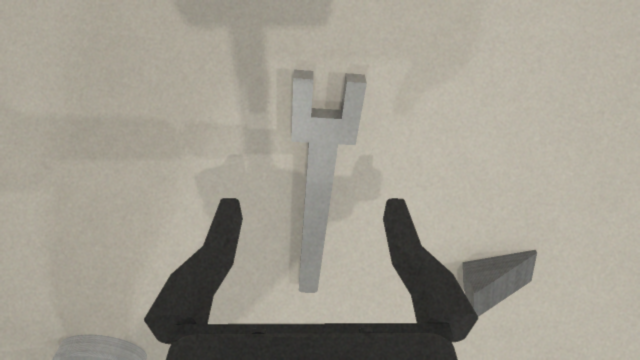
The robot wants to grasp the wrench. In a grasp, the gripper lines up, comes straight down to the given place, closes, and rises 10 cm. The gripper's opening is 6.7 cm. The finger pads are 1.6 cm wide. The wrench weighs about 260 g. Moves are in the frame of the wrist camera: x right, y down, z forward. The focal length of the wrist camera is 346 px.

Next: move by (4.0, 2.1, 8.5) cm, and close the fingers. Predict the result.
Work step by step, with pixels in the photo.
Open fingertips: (324, 228) and (417, 228)
Their height above the table: 0.4 cm
Way in: a finger hits the wrench at (313, 241).
Answer: A finger hits the wrench on the way in.
